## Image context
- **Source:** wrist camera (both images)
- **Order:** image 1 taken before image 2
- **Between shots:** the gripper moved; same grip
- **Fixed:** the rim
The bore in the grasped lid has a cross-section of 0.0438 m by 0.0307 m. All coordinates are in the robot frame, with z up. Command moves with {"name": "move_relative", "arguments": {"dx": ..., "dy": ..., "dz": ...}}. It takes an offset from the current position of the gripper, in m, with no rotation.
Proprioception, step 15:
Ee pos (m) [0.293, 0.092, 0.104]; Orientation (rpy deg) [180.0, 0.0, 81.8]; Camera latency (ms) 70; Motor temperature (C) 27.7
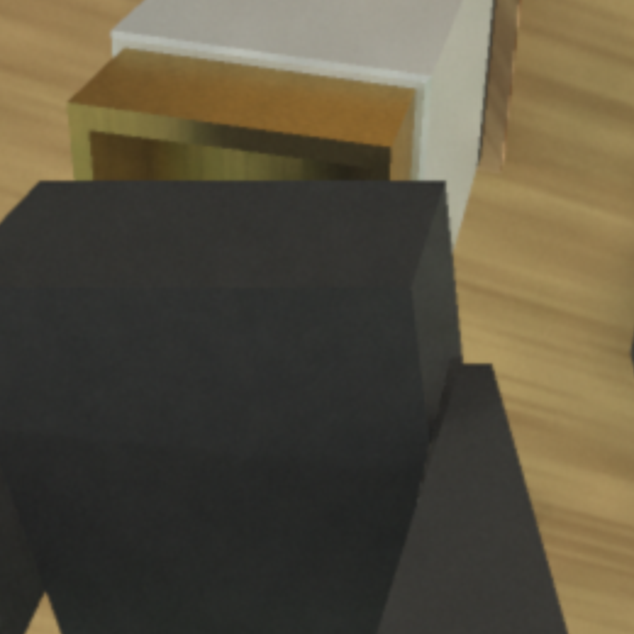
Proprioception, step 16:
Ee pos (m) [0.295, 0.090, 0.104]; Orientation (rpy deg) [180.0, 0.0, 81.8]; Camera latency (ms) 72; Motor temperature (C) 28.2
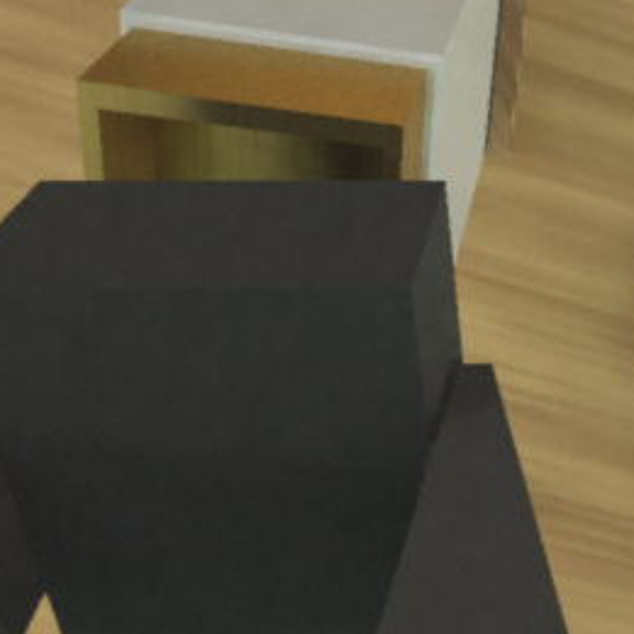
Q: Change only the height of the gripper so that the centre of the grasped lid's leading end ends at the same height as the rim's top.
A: {"name": "move_relative", "arguments": {"dx": 0.000, "dy": 0.000, "dz": -0.013}}
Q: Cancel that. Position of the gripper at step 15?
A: [0.293, 0.092, 0.104]
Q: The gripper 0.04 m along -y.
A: {"name": "move_relative", "arguments": {"dx": 0.000, "dy": -0.040, "dz": 0.000}}
